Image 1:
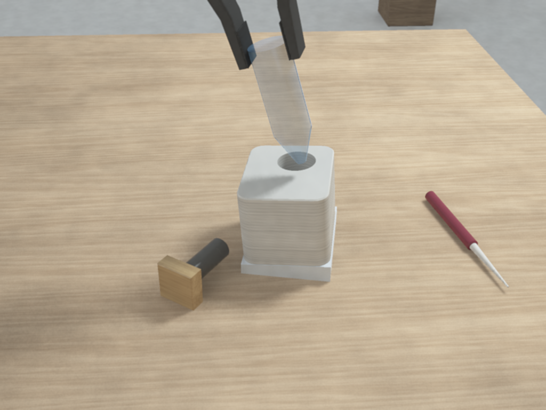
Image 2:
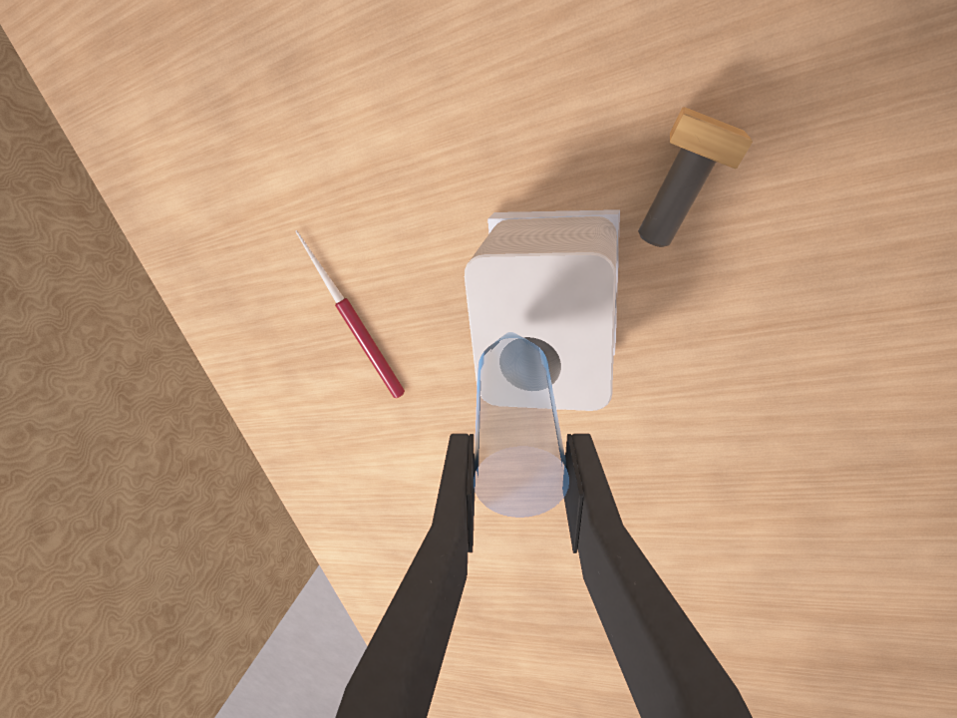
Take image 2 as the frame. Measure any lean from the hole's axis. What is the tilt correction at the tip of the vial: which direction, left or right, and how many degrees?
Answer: Right, 12°
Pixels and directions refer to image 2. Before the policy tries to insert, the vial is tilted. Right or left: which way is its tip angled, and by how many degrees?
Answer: Left, 12 degrees
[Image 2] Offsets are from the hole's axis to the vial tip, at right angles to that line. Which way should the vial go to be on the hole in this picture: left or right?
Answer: right
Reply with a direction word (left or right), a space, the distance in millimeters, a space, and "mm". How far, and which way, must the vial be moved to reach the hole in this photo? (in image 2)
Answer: right 10.4 mm
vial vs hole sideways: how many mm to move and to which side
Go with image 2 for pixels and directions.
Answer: 10.4 mm, right
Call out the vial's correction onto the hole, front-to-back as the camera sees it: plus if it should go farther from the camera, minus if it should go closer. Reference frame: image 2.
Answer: +13.7 mm
